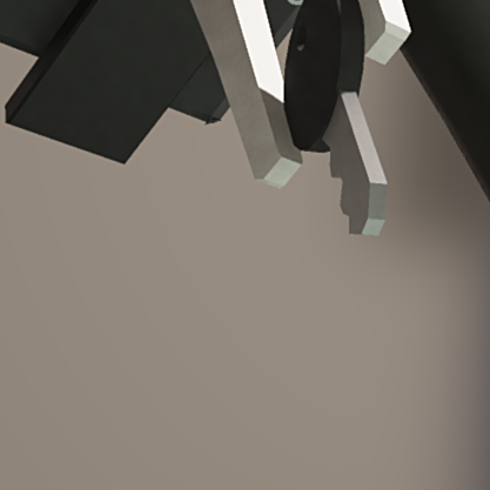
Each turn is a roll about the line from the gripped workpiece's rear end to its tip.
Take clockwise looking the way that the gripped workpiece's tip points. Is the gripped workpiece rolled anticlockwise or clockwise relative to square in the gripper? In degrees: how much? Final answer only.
clockwise, 18.2°

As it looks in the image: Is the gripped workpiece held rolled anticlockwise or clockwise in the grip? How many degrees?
anticlockwise, 18.2°

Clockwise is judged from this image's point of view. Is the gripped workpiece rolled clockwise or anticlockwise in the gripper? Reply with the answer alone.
anticlockwise

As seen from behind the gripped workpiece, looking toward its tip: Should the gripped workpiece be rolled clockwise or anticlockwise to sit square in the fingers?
anticlockwise
